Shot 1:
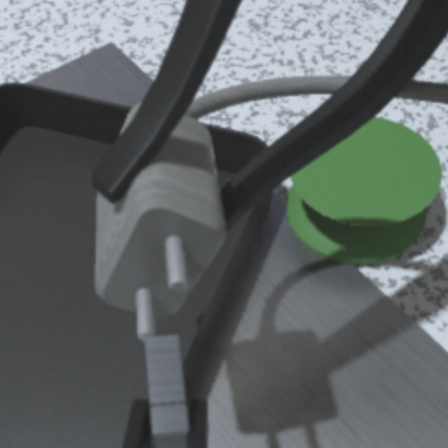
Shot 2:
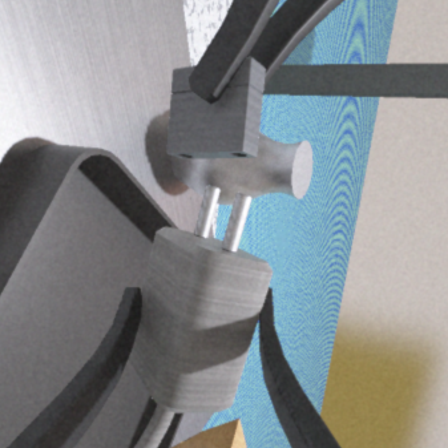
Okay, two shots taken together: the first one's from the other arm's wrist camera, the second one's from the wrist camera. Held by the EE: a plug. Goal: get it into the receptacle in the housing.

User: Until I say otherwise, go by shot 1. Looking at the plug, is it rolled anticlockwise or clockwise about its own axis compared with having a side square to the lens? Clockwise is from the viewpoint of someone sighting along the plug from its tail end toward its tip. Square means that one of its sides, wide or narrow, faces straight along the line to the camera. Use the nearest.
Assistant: Anticlockwise
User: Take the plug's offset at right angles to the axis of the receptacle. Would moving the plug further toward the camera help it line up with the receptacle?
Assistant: No
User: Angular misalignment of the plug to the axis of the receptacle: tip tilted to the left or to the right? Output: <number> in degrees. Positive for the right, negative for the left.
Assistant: -1.5
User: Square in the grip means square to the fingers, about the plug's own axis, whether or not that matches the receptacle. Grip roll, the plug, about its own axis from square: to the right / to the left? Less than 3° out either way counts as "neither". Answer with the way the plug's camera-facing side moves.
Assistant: Left
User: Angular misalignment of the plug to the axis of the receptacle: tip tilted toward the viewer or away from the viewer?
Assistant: Toward
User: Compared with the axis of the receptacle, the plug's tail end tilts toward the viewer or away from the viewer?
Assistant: Away
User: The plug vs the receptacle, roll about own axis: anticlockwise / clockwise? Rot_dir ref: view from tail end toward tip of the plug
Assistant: Anticlockwise
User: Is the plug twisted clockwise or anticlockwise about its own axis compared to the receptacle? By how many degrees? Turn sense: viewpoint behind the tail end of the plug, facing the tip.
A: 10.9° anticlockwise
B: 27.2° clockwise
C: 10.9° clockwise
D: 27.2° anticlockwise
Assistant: D
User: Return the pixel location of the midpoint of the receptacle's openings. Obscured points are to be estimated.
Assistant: (164, 362)
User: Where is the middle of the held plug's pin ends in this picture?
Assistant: (161, 313)
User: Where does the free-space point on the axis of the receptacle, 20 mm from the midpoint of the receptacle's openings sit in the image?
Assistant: (157, 294)
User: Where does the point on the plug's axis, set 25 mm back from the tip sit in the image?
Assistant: (157, 244)
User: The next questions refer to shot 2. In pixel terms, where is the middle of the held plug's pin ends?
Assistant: (228, 189)
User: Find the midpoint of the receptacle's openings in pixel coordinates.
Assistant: (210, 155)
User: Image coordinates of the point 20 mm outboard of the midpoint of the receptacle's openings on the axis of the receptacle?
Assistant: (204, 225)
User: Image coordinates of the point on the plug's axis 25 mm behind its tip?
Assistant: (205, 274)
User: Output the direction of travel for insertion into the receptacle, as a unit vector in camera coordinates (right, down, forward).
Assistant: [0.10, -0.99, -0.13]
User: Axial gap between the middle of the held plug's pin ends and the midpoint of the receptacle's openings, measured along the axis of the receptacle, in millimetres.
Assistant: 9.7 mm
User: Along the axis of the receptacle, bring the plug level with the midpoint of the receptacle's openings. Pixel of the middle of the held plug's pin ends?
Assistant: (231, 154)
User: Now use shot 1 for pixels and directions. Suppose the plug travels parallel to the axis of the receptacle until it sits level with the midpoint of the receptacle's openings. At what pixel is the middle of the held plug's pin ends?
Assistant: (164, 348)
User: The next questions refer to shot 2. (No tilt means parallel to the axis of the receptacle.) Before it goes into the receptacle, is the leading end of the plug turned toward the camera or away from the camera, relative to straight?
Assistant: toward
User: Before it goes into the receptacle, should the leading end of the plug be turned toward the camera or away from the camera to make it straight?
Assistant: away
